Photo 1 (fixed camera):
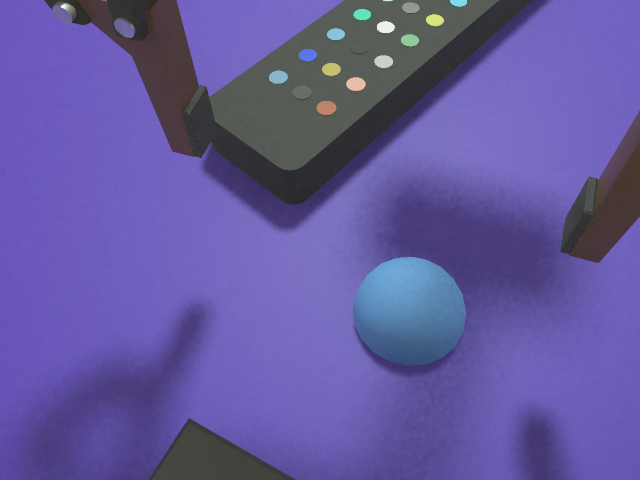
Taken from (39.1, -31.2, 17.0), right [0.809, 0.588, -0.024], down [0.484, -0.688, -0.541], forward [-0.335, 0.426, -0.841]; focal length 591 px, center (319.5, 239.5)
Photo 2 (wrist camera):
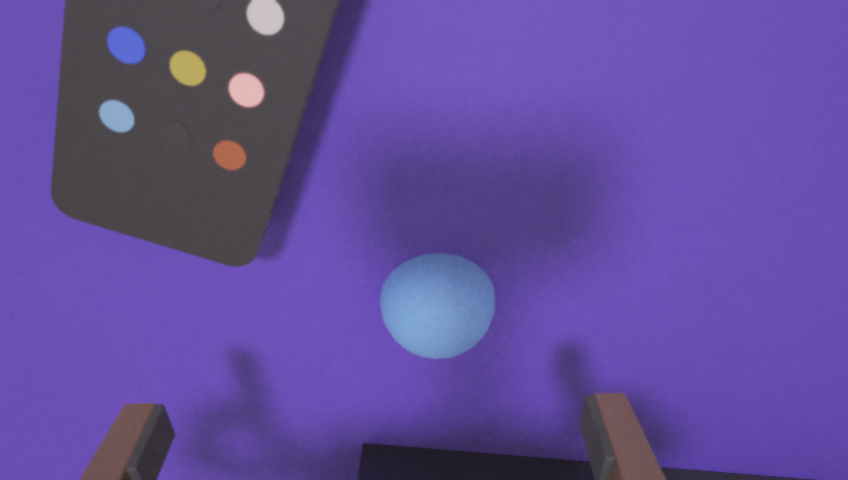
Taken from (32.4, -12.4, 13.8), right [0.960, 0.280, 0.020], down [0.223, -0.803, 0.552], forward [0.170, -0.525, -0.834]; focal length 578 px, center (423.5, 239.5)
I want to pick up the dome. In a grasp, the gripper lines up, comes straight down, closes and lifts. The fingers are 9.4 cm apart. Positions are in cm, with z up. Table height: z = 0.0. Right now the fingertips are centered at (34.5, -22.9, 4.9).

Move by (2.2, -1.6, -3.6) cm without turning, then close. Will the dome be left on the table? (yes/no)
yes

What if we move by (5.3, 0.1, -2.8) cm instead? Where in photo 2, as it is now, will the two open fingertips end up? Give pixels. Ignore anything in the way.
(399, 368) and (729, 361)

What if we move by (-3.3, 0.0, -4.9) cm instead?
(111, 262) and (437, 256)
